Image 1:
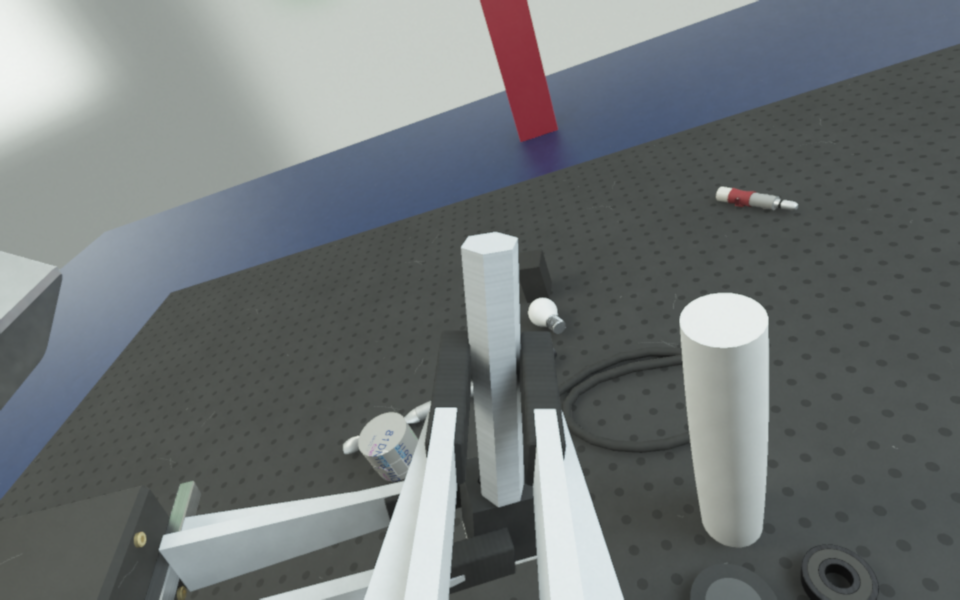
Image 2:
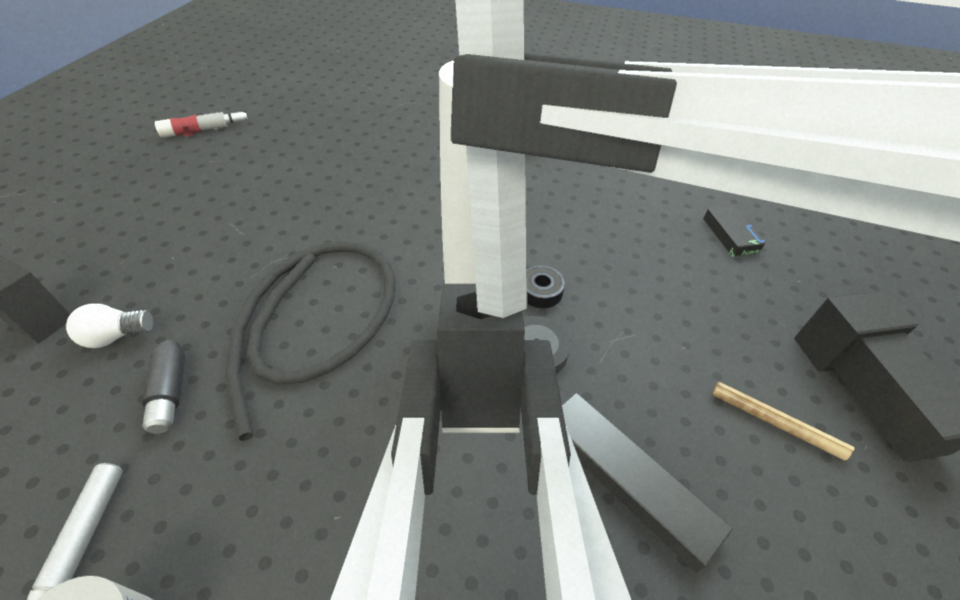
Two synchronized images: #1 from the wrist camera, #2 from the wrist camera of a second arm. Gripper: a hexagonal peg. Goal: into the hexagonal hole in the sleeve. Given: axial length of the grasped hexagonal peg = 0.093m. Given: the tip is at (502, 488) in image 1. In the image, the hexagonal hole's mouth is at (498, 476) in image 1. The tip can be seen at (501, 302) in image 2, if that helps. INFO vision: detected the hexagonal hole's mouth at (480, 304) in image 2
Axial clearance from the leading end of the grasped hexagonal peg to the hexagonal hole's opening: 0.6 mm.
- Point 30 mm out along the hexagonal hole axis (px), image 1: (497, 416)
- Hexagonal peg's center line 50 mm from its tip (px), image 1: (496, 374)
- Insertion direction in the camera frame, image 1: [0.03, 0.85, 0.52]
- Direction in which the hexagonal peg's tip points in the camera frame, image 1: [0.06, 0.88, 0.48]
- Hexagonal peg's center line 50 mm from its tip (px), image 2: (493, 118)
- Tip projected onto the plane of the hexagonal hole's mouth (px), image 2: (501, 304)
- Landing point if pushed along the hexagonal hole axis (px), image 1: (503, 490)

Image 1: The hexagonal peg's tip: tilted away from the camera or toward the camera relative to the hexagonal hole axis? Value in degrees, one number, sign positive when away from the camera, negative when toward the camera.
-3

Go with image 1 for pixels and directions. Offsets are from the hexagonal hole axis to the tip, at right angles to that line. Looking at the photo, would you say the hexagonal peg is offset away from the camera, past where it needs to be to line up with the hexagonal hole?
No

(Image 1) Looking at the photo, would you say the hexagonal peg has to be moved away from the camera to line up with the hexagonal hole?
Yes

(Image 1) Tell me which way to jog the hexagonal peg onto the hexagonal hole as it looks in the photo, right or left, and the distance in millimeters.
Left, 1.4 millimeters

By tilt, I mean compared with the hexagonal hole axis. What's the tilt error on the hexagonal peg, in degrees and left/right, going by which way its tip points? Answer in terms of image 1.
2° right

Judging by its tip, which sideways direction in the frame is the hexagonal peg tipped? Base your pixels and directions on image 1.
Right

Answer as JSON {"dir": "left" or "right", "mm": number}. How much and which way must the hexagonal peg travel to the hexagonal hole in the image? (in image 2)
{"dir": "left", "mm": 5.8}

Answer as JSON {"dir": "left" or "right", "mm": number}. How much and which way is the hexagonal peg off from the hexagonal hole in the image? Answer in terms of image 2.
{"dir": "right", "mm": 5.8}
